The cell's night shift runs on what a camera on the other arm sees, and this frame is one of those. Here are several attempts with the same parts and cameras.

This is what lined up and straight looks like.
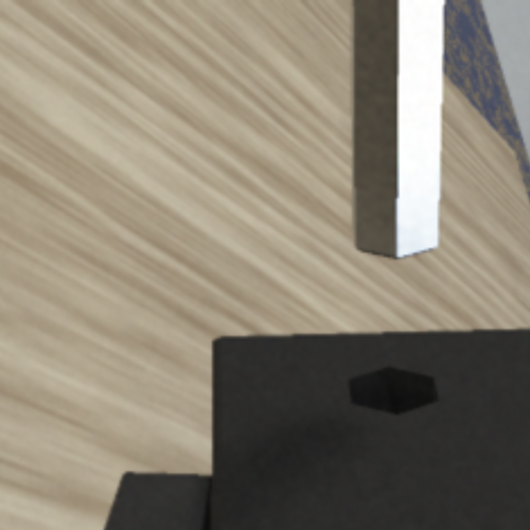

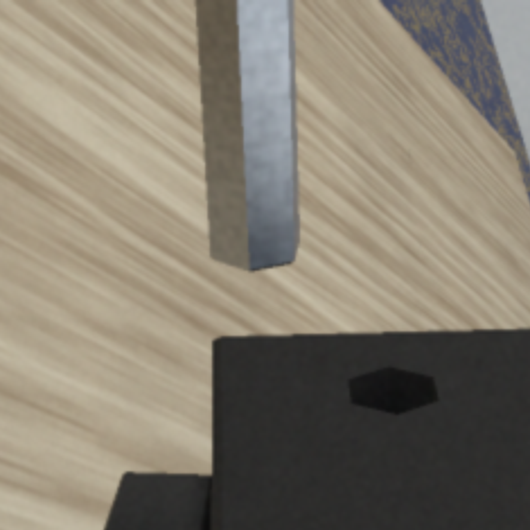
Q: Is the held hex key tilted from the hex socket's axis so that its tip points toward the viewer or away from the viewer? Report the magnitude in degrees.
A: 0°
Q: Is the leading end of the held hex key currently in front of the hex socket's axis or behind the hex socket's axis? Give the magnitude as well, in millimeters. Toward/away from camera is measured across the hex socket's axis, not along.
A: 3.4 mm in front
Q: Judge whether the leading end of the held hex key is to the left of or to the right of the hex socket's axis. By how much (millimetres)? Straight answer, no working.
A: 9.7 mm left
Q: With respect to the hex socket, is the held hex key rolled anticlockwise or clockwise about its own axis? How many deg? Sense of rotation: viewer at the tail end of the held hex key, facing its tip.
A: 8° clockwise
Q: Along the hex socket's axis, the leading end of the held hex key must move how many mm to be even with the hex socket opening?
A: 12.5 mm
